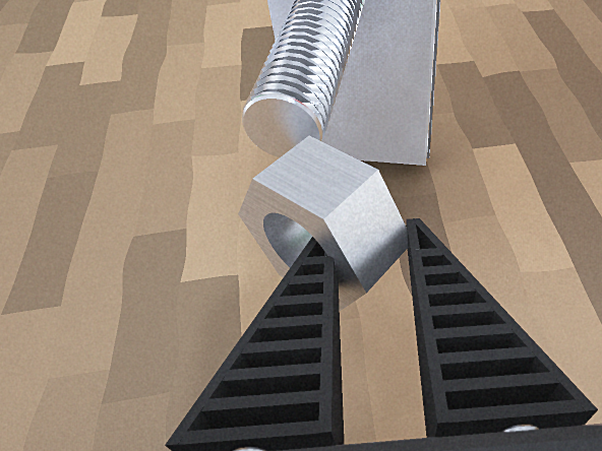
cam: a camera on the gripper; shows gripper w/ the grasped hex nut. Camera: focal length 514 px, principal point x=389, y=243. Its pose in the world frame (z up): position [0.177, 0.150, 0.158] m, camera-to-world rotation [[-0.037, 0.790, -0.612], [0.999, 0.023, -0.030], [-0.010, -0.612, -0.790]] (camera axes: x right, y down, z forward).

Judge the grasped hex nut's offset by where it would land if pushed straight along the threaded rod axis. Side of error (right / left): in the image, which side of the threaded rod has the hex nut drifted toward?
Right
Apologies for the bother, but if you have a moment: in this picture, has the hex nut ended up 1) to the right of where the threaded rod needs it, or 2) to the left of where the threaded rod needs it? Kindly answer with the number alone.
1
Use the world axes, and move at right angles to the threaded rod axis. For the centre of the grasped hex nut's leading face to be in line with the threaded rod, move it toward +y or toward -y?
-y
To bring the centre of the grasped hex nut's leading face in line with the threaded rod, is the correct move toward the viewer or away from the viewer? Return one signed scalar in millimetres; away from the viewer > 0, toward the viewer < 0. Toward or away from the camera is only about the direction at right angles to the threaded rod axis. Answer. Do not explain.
-3.2
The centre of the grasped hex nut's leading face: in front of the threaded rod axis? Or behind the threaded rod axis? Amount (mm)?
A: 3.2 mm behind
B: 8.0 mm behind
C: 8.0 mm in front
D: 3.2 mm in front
A
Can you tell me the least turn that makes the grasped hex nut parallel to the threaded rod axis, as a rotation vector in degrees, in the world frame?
[0, 2, 29]
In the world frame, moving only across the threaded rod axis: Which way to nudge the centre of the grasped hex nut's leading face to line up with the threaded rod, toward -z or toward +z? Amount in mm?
9.4 mm +z
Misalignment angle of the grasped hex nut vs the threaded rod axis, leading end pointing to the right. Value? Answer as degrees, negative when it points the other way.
28
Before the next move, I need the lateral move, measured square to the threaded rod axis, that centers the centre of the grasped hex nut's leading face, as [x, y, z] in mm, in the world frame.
[-1.5, -17.4, 9.4]
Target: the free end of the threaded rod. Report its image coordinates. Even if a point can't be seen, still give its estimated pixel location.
x=281, y=130
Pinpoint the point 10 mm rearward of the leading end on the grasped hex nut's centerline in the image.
x=319, y=231
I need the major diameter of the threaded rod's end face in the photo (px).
80
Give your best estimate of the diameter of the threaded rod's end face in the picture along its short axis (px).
56
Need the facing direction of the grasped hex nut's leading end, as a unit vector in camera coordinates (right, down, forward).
[0.59, -0.62, 0.52]
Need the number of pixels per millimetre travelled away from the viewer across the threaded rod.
3.1
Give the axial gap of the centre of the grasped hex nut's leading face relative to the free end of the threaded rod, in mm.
13.3
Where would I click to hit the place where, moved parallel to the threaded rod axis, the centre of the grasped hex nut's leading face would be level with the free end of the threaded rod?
x=357, y=165
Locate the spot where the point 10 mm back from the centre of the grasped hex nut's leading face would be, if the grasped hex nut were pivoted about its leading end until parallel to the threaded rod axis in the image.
x=340, y=238
